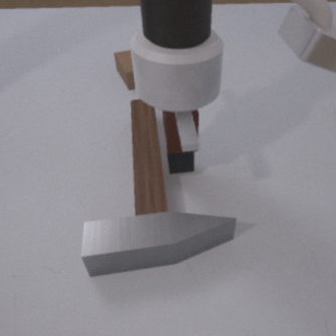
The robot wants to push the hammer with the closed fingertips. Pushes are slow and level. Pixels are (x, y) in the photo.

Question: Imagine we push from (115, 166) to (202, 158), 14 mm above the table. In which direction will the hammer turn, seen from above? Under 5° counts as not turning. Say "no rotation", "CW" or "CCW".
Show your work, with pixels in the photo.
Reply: In the photo, it goes mostly right.
The center of mass is at (148, 231).
The push's line passes above the center of mass.
Pushing right, above the center of mass, turns it clockwise.
Answer: CW
